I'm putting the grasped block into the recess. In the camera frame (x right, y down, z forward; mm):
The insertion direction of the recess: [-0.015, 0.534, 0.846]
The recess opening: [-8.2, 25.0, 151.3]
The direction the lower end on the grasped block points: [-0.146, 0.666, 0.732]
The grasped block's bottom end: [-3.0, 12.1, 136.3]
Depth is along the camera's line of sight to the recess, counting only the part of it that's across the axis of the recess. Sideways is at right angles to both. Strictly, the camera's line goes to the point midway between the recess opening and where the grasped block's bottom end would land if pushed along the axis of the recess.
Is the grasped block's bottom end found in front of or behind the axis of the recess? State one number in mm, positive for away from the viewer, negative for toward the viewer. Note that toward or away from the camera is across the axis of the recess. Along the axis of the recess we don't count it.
2.6

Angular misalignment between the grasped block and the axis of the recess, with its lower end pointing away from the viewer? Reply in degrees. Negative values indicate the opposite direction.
-10

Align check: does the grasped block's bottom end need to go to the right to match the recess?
no

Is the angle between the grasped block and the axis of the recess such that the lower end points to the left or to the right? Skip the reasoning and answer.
left
